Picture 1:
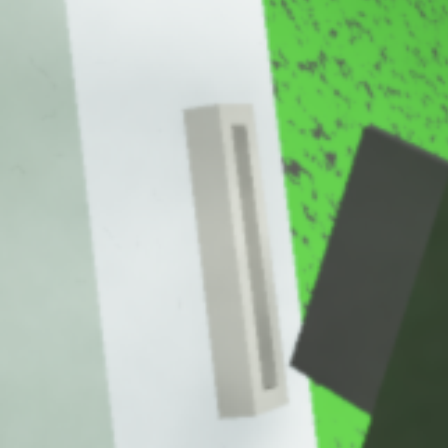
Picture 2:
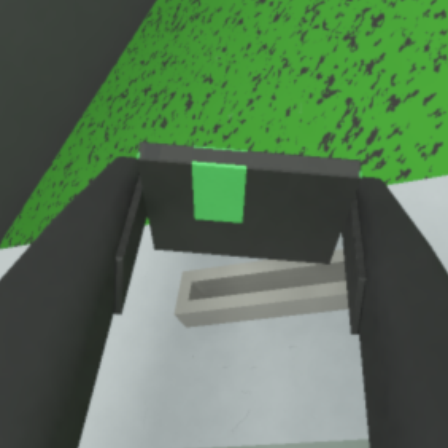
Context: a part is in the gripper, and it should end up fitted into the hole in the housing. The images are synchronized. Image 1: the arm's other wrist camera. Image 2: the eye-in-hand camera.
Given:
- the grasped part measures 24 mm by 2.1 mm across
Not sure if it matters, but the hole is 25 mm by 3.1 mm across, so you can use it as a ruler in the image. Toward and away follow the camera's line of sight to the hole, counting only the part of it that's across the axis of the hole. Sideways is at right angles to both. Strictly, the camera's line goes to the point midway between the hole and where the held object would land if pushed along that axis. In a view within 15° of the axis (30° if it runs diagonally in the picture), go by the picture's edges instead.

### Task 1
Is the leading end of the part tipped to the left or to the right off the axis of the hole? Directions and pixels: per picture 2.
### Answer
left

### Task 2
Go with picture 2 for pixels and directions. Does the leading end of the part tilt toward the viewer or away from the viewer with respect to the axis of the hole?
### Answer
away

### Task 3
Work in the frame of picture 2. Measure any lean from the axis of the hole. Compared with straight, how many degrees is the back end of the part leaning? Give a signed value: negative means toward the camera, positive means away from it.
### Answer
-30°
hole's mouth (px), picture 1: (254,255)
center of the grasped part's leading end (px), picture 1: (331,245)
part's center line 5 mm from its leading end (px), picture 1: (370,267)
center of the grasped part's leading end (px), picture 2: (242,250)
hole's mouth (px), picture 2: (266,281)
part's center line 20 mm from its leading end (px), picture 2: (246,198)
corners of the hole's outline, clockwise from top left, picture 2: (191,281), (349,260), (348,280), (188,300)
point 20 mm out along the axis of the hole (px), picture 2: (201,201)
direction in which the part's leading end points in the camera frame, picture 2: [-0.03, 0.49, 0.87]
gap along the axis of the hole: 8.0 mm
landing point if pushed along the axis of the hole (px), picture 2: (266,280)
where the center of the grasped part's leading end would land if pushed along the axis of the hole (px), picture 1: (255,255)
